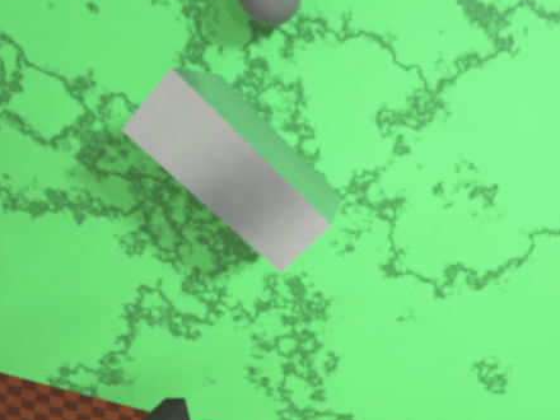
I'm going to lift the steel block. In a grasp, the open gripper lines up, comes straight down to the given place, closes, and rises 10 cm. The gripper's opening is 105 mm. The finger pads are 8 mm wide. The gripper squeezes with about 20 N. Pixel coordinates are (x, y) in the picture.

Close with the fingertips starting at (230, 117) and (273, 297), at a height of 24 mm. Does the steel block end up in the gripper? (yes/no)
no
